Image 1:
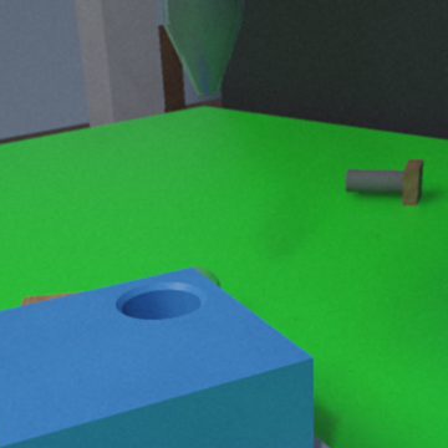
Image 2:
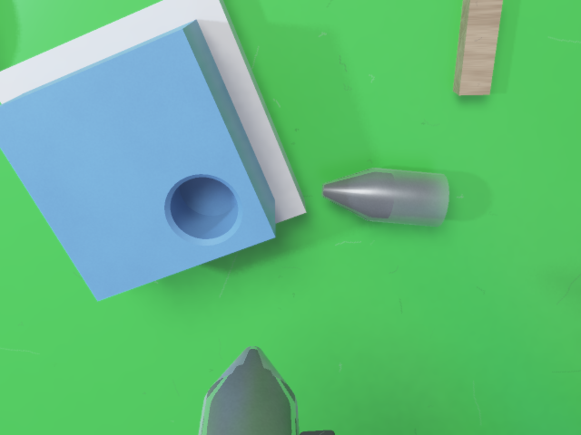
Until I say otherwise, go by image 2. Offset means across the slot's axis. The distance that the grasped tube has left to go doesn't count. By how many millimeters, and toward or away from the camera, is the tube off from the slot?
17.4 mm away from the camera.
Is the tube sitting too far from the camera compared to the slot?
Yes
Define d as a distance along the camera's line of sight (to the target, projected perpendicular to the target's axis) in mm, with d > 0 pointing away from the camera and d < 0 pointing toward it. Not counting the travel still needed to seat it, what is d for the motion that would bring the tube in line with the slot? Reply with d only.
-17.4
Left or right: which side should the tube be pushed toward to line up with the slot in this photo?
left
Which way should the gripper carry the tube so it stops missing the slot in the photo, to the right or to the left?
It should carry it to the left.
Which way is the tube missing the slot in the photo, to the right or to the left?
It's missing it to the right.
